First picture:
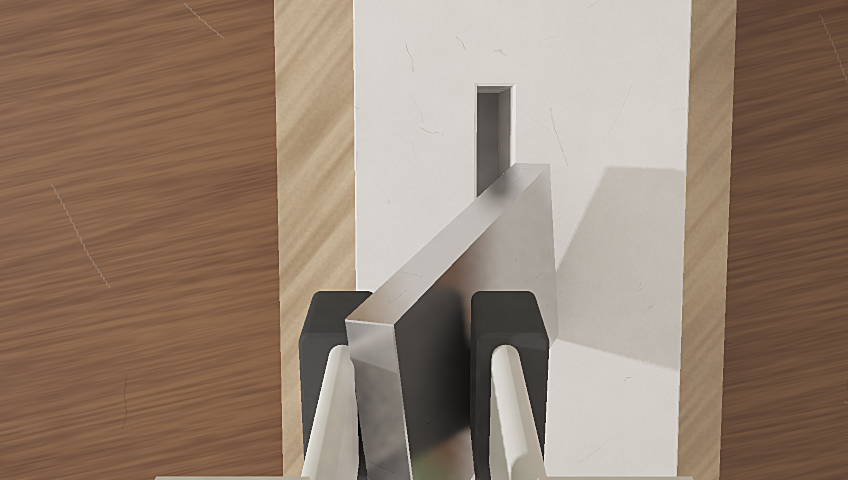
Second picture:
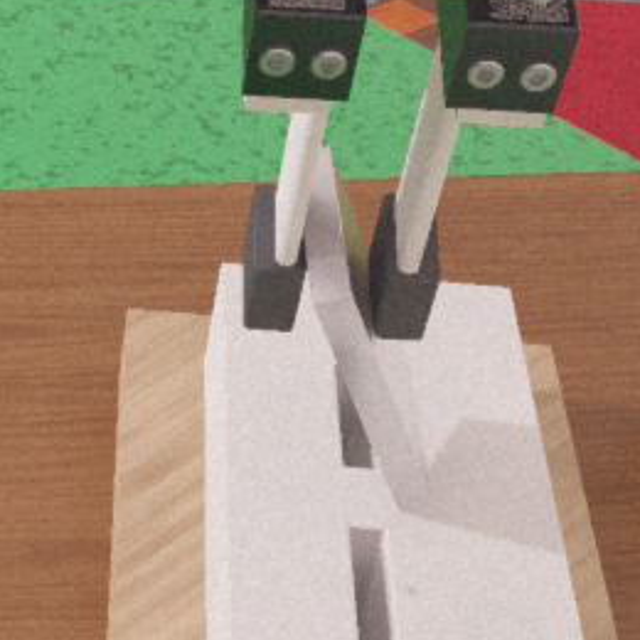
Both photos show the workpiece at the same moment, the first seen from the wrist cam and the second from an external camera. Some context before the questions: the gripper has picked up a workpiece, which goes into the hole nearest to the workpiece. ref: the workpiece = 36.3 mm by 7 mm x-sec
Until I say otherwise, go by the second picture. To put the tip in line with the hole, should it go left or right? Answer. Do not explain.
Left
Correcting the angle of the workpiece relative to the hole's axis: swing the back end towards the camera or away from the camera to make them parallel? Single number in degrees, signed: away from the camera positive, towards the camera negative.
22
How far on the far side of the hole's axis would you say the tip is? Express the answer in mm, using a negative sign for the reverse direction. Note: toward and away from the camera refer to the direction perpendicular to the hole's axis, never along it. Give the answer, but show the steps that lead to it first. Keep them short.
Tip at (404, 437), hole at (356, 413)
Gap along the axis ≈ 5.8 mm
Pushed straight in, it lands at (398, 458)
Its miss has a component of 34.8 px towards the camera
Scale that way ≈ 2.83 px/mm
Offset = 34.8 / 2.83 = 12.3 mm
So: -12.3
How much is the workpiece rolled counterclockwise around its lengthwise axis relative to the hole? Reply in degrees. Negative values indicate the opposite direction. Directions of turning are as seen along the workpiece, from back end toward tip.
3
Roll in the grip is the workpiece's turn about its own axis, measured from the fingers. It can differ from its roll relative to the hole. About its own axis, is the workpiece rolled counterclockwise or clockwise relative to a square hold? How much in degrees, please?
6° counterclockwise
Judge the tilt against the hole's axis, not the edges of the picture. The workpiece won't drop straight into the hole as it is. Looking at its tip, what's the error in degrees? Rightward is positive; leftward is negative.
+21°
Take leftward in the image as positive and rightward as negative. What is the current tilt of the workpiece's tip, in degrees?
-21°
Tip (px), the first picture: (537, 250)
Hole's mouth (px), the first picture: (494, 177)
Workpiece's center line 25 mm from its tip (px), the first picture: (496, 303)
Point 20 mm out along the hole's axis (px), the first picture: (505, 181)
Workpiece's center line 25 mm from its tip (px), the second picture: (377, 367)
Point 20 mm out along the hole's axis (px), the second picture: (374, 338)
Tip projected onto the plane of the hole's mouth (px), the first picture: (533, 247)
